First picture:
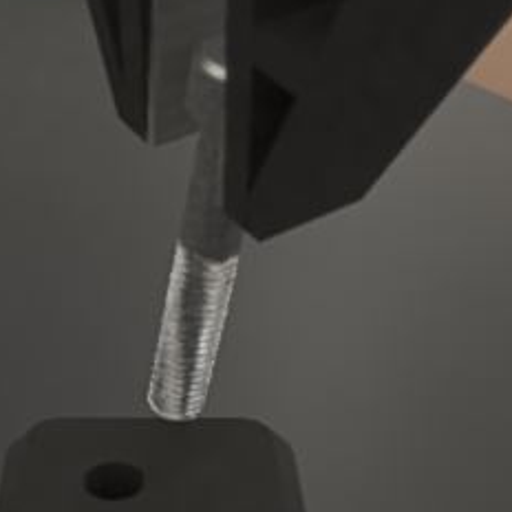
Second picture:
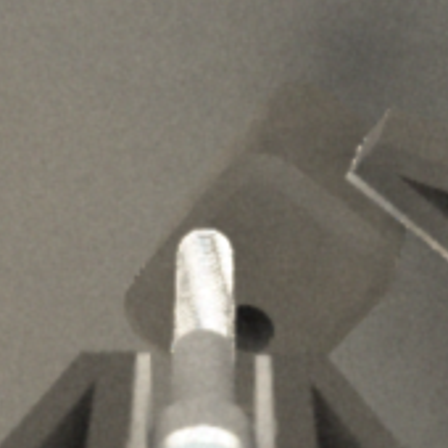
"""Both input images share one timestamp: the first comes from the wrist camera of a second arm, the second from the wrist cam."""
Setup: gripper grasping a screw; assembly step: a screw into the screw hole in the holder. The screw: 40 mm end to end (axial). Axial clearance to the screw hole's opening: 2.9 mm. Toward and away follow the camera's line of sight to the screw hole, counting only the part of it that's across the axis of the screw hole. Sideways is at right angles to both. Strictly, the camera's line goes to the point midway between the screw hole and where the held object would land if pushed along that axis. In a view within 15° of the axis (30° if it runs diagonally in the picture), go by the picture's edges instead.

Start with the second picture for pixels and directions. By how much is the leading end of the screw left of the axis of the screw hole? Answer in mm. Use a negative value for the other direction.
8.0
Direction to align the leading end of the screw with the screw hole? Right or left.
right
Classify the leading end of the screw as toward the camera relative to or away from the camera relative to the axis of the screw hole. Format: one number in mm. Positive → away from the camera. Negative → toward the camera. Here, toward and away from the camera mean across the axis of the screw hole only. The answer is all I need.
-8.3
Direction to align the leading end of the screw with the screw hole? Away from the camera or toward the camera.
away
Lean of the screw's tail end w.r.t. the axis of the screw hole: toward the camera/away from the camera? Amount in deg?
5° toward
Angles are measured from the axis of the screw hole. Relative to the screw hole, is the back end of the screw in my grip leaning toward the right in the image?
Yes
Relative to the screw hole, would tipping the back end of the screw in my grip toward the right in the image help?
No
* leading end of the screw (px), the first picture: (175, 402)
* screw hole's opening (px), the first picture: (114, 480)
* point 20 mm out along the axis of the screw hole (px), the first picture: (111, 301)
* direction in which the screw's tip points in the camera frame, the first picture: [-0.14, 0.78, 0.61]
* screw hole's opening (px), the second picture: (247, 328)
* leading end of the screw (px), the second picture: (204, 252)
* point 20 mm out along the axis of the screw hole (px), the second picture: (205, 429)
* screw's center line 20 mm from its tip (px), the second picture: (203, 348)
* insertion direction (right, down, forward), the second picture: [0.23, -0.34, 0.91]
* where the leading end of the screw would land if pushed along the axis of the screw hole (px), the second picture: (211, 241)
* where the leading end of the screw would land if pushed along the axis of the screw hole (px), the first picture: (175, 425)
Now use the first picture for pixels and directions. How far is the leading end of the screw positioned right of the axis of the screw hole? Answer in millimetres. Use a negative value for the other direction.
6.2
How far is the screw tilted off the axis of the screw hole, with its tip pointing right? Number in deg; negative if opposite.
-8
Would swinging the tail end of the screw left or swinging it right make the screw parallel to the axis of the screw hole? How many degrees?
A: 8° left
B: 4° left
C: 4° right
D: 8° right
A
